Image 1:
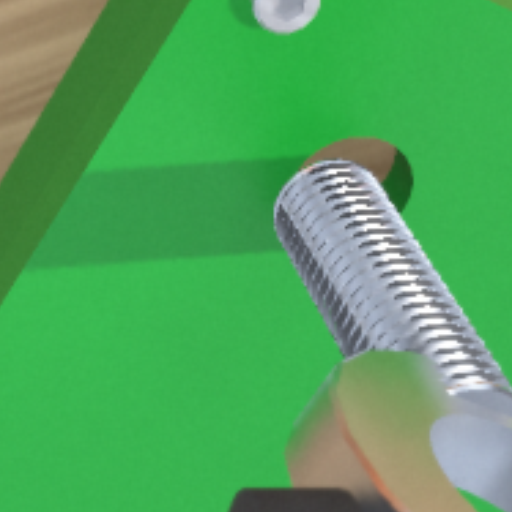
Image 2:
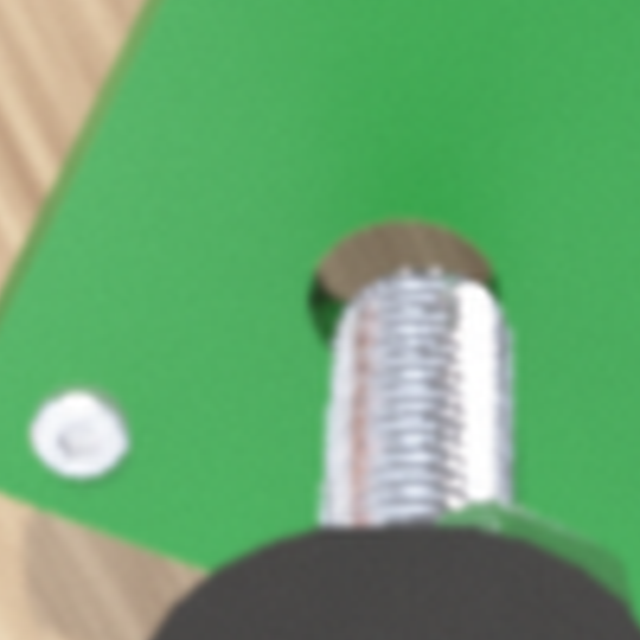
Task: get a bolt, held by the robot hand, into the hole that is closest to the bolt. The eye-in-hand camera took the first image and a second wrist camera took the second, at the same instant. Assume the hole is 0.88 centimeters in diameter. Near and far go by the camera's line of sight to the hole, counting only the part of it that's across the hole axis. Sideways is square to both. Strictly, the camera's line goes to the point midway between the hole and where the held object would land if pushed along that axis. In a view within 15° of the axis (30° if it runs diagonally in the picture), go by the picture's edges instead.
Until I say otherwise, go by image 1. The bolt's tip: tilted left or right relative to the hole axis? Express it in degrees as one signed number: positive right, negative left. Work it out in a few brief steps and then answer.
Tip at [324, 204]
30 mm back along its center line: [476, 459]
If it were straight, that would be at [441, 471]
The difference has a component of 37.5 px right
At about 17.84 px/mm, that's 37.5 / 17.84 = 2.1 mm
Its rear end leans asin(2.1 / 30) = 4° that way, so its tip points left
=> -4
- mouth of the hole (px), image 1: [350, 190]
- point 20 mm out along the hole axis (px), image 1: [426, 355]
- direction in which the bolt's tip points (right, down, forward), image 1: [-0.10, -0.59, 0.80]
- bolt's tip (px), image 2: [423, 339]
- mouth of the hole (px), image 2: [404, 301]
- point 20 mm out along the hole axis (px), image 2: [406, 580]
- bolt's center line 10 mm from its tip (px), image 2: [419, 460]
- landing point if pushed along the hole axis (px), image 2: [423, 334]
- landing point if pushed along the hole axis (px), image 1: [323, 201]
